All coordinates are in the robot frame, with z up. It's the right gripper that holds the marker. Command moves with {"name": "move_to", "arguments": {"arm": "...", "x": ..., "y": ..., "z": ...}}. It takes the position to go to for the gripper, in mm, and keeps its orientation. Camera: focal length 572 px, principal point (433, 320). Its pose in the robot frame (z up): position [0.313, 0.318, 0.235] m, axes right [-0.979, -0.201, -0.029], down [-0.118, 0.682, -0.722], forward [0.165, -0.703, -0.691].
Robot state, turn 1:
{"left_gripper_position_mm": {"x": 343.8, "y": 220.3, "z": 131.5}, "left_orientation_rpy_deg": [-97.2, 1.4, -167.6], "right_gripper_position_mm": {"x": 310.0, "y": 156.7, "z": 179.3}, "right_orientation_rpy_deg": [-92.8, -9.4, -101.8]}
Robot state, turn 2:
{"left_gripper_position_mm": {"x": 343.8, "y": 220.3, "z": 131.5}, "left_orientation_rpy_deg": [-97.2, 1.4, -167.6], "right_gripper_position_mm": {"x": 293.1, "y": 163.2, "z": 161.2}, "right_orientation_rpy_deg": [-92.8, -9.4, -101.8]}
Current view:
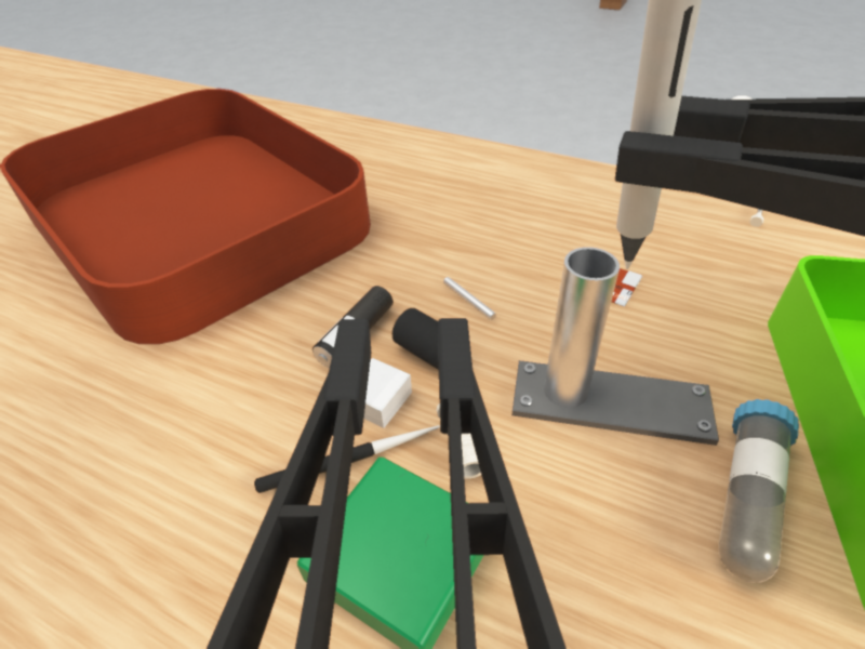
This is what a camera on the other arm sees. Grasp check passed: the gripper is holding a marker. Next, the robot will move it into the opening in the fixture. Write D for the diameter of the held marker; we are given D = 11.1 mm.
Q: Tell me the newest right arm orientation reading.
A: [-92.8, -9.4, -101.8]
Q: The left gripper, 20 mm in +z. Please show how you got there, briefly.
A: Now at {"x": 343.8, "y": 220.3, "z": 131.5}
Move by {"x": 0.0, "y": 0.0, "z": 20.0}
x: 343.8 + 0.0 = 343.8
y: 220.3 + 0.0 = 220.3
z: 131.5 + 20.0 = 151.5
=> {"name": "move_to", "arguments": {"arm": "left", "x": 343.8, "y": 220.3, "z": 151.5}}
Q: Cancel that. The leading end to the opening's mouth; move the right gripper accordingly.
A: {"name": "move_to", "arguments": {"arm": "right", "x": 303.8, "y": 153.5, "z": 154.4}}
